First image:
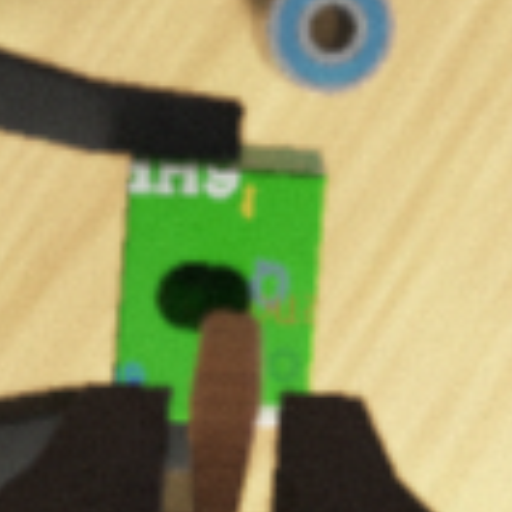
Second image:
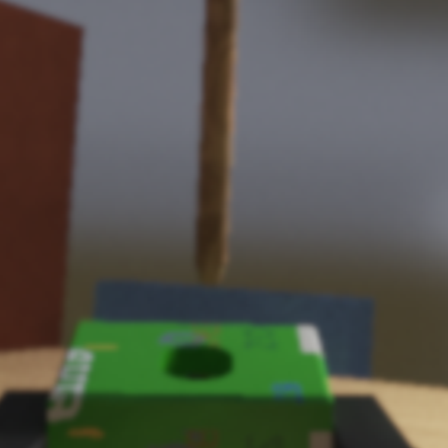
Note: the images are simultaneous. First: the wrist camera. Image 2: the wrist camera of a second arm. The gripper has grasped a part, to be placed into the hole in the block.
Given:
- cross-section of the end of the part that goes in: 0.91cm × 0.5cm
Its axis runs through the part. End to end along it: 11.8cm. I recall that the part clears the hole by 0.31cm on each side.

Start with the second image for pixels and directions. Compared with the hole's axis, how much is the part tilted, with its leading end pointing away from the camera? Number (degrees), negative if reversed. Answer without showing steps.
0
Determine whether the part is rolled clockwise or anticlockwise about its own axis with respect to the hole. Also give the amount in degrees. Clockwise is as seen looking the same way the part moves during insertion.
0 deg
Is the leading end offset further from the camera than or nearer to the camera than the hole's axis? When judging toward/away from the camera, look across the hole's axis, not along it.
further
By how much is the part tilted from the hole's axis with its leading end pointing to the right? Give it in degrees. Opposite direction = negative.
0
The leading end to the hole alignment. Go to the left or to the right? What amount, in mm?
left, 1.3 mm
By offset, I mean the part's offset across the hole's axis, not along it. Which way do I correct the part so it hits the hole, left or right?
left
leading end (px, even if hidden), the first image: (232, 323)
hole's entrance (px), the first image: (203, 297)
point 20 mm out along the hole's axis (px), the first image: (199, 325)
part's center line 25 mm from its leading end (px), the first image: (228, 364)
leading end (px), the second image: (209, 280)
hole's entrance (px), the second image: (197, 361)
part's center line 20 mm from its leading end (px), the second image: (214, 157)
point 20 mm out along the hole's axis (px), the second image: (202, 237)
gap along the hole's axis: 11.7 mm
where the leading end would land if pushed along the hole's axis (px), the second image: (206, 350)
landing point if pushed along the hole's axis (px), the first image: (233, 307)
